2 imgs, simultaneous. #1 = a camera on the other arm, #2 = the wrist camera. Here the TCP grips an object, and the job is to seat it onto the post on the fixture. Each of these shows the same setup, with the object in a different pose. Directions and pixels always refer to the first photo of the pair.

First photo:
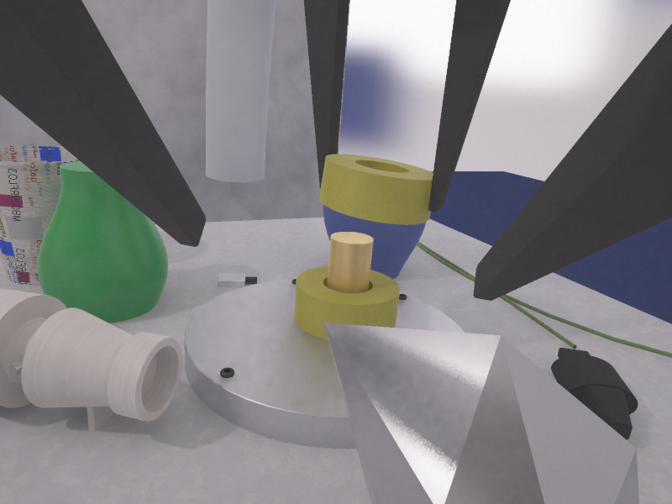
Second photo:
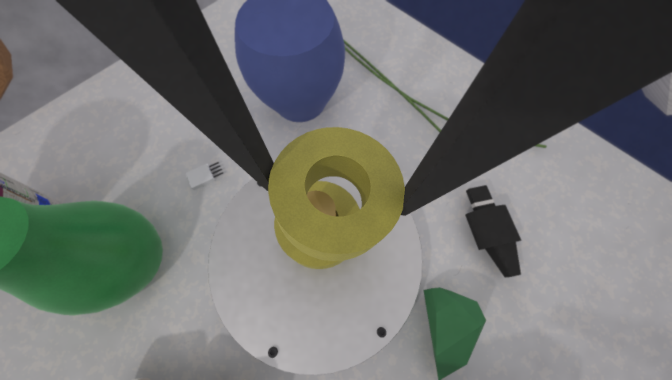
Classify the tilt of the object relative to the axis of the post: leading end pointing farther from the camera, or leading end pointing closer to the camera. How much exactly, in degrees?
0°
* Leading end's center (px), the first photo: (374, 207)
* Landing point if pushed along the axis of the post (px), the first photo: (370, 241)

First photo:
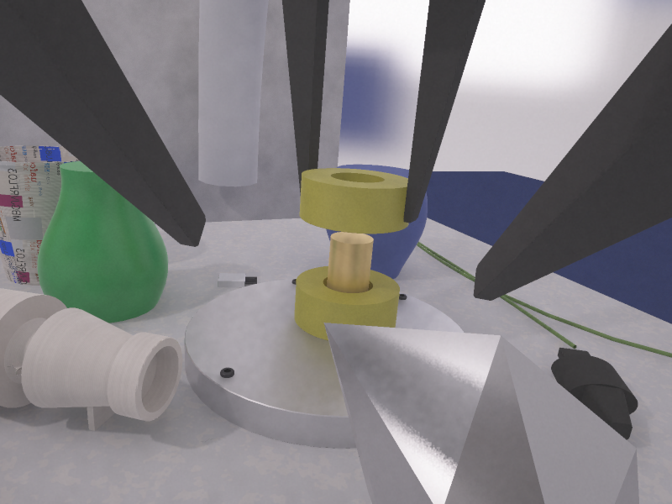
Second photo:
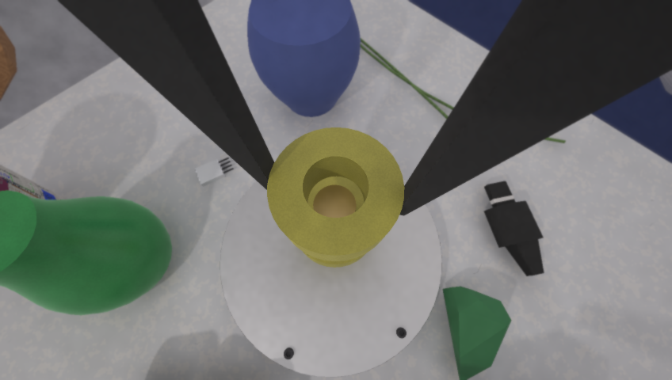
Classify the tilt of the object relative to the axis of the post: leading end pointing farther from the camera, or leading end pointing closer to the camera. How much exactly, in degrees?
0°
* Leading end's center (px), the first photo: (353, 218)
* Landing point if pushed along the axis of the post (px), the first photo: (352, 238)

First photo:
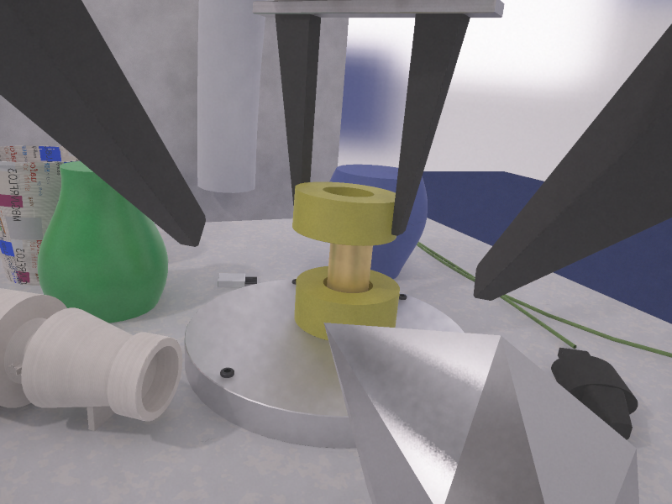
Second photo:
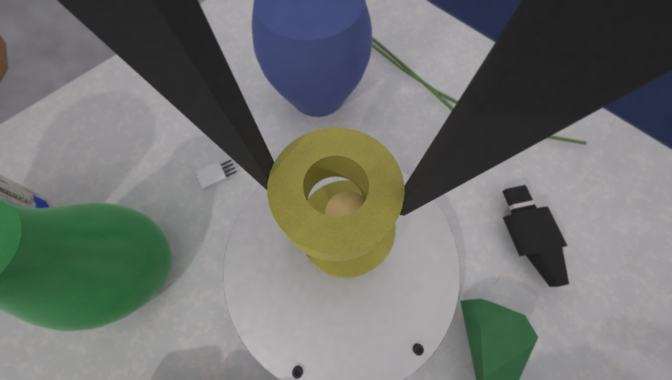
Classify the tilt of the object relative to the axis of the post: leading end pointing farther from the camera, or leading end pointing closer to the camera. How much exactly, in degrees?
Closer, 1°
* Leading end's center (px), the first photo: (344, 230)
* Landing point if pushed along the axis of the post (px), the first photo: (344, 233)
